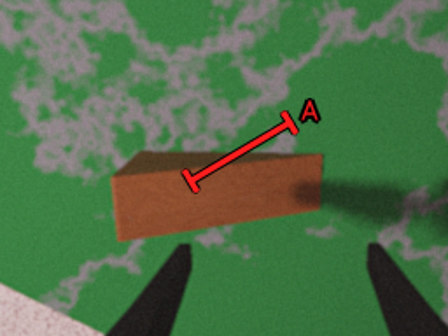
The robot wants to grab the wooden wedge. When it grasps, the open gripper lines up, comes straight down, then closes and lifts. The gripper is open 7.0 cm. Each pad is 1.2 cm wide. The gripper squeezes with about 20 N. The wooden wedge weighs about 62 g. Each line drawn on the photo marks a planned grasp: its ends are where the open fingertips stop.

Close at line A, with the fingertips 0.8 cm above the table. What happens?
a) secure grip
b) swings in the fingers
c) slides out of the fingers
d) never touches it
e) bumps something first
e
